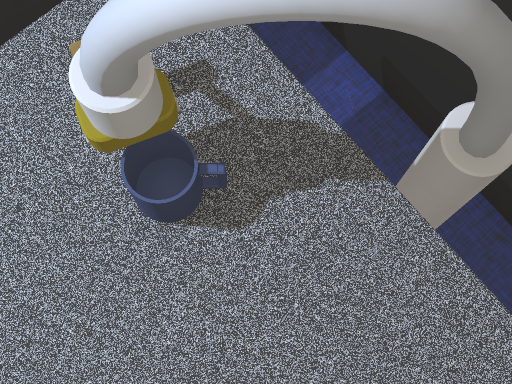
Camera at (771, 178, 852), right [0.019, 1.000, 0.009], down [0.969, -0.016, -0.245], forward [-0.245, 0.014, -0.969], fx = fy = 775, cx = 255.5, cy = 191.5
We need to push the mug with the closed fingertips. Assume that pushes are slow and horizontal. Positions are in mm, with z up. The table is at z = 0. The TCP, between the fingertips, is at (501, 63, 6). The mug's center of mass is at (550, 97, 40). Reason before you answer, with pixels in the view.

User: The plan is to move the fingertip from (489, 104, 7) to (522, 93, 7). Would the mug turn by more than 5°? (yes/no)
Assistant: Center of mass: (170, 179)
Path: (180, 135) to (169, 163)
Looking along the push, its line passes 14 mm right of the center of mass.
Pushing on the right turns it counterclockwise.
Answer: yes
